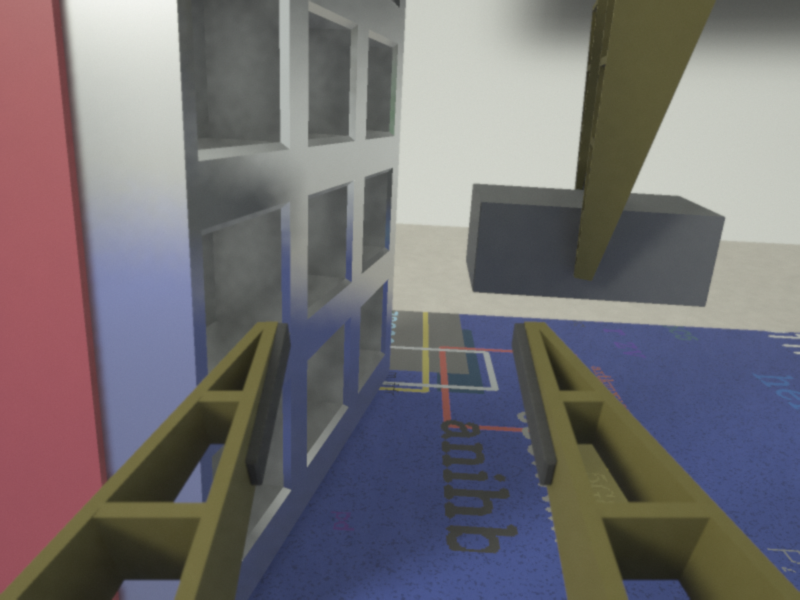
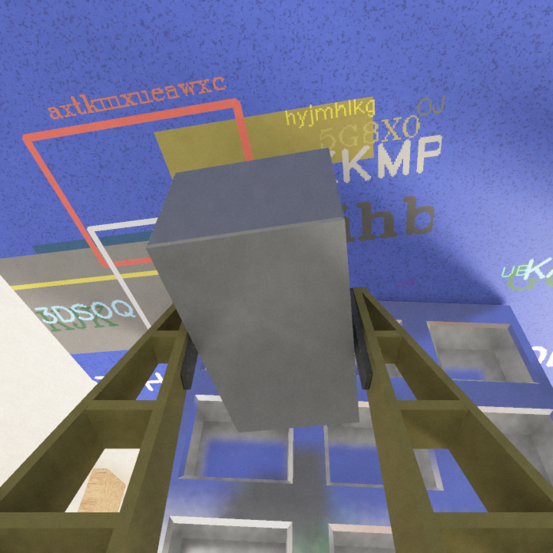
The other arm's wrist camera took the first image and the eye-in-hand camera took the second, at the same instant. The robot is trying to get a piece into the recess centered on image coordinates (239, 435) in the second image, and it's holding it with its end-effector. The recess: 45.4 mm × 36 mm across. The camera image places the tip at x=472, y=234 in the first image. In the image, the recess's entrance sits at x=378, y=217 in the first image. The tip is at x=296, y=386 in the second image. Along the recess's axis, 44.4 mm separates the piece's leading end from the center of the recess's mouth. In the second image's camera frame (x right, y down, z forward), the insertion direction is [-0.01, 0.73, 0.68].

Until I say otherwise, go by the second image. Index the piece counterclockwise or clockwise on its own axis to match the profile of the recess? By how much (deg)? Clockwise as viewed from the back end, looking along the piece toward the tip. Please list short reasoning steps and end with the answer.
Across its tip, its midline runs from x=242, y=391 to x=351, y=381
Matched to the recess, that would run from x=243, y=389 to x=351, y=383
So it's rolled about 2° counterclockwise
Answer: 2 degrees clockwise

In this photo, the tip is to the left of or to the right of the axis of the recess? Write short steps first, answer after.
Tip at x=296, y=386, recess at x=239, y=435
Gap along the axis ≈ 44.4 mm
Pushed straight in, it lands at x=292, y=438
Its miss has a component of 52.3 px right
Scale that way ≈ 2.17 px/mm
Offset = 52.3 / 2.17 = 24.1 mm
Answer: right

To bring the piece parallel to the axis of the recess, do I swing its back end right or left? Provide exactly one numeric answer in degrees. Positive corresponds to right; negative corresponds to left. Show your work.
Tip at x=296, y=386
50 mm back along its center line: x=272, y=295
If it were straight, that would be at x=303, y=295
The difference has a component of 30.0 px left
At about 3.34 px/mm, that's 30.0 / 3.34 = 9.0 mm
Its back end leans asin(9.0 / 50) = 10° that way, so its tip points right
Answer: 10

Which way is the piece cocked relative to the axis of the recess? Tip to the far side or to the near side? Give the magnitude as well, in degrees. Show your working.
If it were straight, the piece would be seen about 32° from end-on
It's seen about 33° from end-on
Its back end leans 33 - 32 = 1° to the far side, so its tip points to the near side
Answer: 1 degree to the near side

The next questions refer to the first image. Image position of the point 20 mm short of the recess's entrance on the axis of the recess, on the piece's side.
x=422, y=221

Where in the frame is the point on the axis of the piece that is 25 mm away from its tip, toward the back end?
x=536, y=238

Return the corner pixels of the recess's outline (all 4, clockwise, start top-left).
x=365, y=181, x=391, y=172, x=388, y=247, x=363, y=268

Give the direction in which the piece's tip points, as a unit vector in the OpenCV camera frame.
[-1.00, -0.06, 0.02]

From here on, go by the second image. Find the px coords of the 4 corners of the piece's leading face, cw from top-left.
x=245, y=357, x=345, y=346, x=358, y=421, x=240, y=431

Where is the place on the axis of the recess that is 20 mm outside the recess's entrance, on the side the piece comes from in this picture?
x=237, y=414

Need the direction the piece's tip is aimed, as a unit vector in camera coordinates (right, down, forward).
[0.17, 0.73, 0.66]

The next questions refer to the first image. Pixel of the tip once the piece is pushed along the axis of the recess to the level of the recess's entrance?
x=363, y=225
